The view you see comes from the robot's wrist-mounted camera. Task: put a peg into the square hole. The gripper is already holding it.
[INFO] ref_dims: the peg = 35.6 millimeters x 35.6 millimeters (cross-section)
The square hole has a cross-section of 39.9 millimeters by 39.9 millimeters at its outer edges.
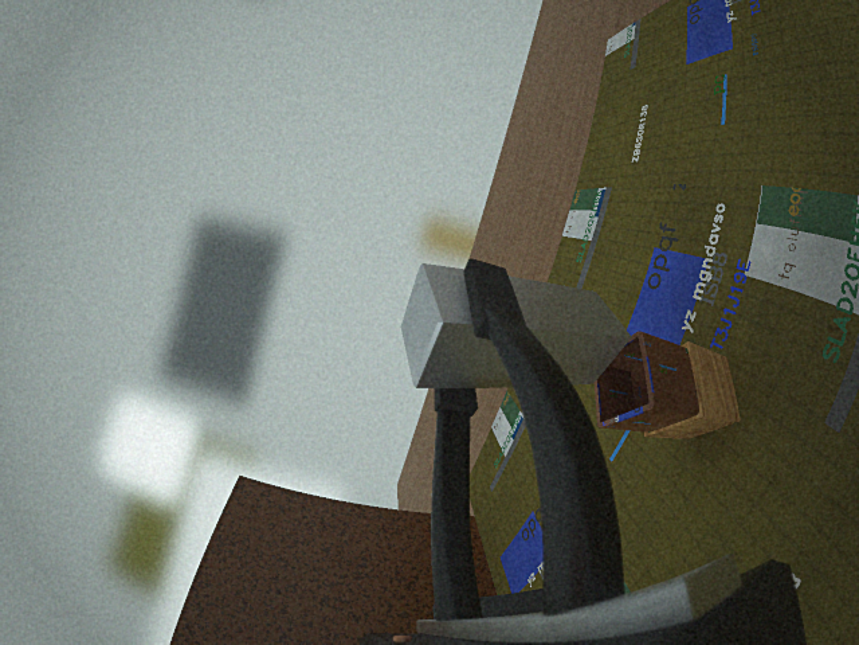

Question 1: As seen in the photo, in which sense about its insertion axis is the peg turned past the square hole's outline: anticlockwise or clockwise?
anticlockwise
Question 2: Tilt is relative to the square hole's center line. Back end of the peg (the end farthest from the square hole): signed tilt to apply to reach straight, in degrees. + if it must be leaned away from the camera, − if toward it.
10°
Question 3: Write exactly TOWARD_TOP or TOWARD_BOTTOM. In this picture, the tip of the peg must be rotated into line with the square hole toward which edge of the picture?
TOWARD_BOTTOM
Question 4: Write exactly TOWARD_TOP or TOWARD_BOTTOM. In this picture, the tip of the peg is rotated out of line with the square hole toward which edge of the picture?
TOWARD_TOP
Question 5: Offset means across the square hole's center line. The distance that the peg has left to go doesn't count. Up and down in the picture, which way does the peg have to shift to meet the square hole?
Down
